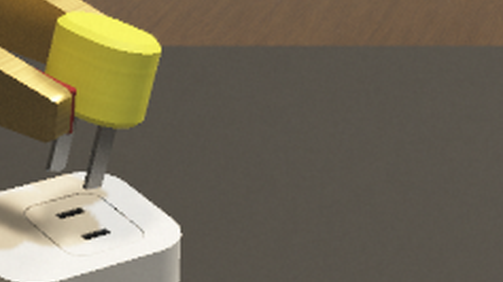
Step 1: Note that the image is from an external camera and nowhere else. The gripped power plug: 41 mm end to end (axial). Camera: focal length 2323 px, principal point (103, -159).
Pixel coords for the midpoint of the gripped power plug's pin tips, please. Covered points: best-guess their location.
(73, 179)
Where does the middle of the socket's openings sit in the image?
(83, 223)
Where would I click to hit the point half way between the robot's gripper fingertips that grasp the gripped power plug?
(105, 95)
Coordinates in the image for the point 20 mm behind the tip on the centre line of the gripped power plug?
(91, 106)
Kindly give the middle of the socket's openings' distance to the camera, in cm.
61.6 cm
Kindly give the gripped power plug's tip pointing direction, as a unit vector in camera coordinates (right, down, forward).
[-0.23, 0.96, 0.16]
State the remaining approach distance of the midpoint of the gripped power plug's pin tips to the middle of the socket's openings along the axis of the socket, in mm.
15.0 mm
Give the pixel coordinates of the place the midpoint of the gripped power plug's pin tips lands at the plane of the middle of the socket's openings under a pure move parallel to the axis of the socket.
(71, 230)
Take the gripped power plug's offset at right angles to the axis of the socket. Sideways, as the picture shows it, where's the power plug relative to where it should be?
Too far left
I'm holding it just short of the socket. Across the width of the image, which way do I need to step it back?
To the right.
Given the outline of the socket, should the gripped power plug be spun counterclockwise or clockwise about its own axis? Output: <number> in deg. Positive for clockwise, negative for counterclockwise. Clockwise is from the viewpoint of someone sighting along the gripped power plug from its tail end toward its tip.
18
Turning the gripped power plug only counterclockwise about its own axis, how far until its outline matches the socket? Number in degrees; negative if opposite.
-18
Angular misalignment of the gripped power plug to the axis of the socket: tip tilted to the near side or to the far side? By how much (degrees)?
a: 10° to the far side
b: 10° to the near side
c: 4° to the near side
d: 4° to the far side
b
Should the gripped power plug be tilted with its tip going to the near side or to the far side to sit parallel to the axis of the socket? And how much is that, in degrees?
10° to the far side
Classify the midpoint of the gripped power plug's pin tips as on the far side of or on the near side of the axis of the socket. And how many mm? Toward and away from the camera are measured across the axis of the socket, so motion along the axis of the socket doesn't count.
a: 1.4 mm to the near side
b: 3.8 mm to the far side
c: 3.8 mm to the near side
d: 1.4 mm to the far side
c
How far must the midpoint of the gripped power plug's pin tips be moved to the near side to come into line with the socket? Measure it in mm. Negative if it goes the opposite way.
-3.8
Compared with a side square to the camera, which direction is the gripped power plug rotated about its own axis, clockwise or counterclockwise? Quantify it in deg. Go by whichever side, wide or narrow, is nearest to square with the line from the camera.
35° clockwise
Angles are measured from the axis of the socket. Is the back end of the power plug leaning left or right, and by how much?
Right, 12°
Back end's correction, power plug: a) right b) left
b
